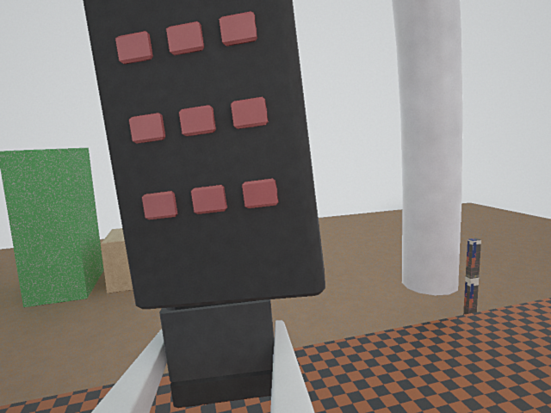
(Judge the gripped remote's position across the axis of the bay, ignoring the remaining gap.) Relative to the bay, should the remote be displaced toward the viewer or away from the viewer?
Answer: Away from the viewer
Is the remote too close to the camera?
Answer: Yes.
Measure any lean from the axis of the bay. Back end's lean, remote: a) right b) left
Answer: b
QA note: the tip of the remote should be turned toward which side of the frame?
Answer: Left
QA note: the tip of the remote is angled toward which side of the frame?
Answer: Right
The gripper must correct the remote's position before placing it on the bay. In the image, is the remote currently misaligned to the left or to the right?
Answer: To the right
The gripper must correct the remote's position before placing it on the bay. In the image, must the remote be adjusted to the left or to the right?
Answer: To the left
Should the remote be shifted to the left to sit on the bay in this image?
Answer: Yes
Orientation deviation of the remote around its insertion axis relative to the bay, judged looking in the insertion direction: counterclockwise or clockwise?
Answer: clockwise
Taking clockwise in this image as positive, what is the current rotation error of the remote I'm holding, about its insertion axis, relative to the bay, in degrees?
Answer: +10.8°
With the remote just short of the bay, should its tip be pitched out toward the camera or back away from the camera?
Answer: Back away from the camera
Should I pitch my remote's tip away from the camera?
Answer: Yes.
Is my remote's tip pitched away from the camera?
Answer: No.
